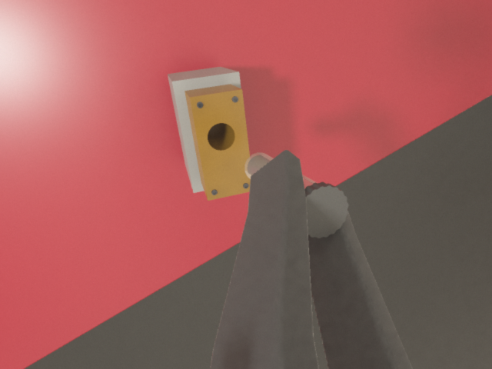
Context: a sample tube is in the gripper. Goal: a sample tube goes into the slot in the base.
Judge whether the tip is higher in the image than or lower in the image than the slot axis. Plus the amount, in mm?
10.3 mm lower
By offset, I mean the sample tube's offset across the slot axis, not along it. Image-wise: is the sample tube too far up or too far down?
Too far down
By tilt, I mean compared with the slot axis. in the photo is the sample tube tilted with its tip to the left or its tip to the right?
left
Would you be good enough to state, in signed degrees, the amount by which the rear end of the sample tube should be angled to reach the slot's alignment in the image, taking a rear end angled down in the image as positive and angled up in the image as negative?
+5°
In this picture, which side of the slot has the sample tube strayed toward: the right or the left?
It has strayed toward the right.
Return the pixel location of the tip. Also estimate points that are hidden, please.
(258, 166)
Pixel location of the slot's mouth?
(221, 136)
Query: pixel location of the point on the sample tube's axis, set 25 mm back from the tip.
(273, 177)
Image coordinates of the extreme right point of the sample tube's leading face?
(270, 165)
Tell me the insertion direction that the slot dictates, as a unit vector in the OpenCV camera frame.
[-0.25, -0.36, 0.90]
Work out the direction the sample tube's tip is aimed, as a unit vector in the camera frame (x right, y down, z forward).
[-0.30, -0.28, 0.91]
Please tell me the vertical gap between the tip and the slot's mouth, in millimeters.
35.5
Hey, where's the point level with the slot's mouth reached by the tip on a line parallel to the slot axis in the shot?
(243, 150)
